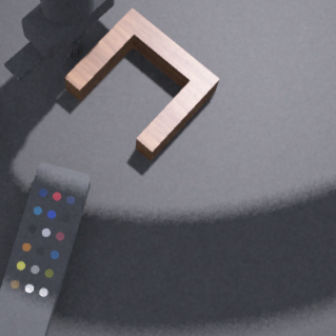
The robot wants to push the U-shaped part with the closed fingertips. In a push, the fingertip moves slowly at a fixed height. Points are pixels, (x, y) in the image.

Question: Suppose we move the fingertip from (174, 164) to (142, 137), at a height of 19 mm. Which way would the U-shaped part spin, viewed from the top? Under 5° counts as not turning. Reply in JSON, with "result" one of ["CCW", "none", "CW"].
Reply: {"result": "CW"}
